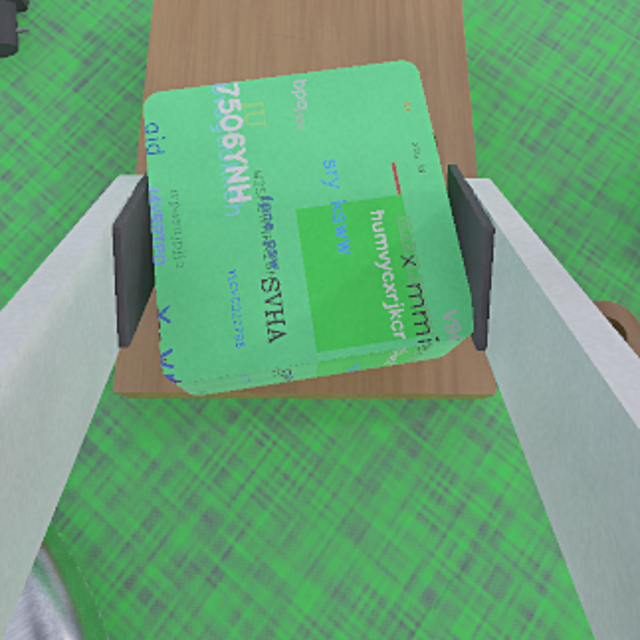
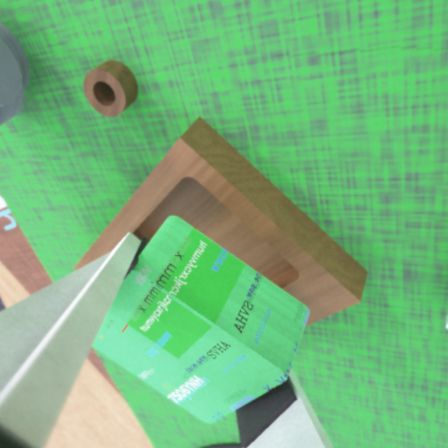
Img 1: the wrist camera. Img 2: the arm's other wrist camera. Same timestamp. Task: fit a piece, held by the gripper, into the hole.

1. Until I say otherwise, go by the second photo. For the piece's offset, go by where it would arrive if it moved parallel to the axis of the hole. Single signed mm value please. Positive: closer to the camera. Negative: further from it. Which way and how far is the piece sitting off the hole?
6.2
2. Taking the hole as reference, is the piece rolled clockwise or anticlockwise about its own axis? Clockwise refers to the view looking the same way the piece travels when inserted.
anticlockwise
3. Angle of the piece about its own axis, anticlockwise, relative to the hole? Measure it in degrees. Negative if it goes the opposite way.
9
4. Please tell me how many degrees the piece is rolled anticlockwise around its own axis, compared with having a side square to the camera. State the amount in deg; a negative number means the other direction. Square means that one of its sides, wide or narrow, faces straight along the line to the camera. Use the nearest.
-9
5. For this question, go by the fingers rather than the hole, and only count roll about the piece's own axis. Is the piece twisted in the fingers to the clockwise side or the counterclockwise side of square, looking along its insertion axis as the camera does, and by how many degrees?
the counterclockwise side, 9 degrees
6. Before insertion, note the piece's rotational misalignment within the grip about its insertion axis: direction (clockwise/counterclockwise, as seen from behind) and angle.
Counterclockwise, 9°
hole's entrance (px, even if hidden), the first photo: [327, 231]
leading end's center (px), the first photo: [300, 243]
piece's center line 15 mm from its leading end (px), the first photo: [300, 221]
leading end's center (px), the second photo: [206, 301]
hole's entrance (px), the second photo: [204, 259]
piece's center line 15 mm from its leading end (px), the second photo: [187, 336]
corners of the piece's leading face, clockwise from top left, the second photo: [171, 212], [313, 311], [233, 369], [121, 292]
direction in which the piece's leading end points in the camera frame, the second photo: [0.40, -0.63, 0.66]
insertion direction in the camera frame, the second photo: [0.40, -0.63, 0.66]
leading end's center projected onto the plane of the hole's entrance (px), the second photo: [229, 259]
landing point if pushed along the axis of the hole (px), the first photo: [301, 267]
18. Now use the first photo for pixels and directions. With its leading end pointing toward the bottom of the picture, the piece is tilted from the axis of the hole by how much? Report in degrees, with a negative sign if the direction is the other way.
0
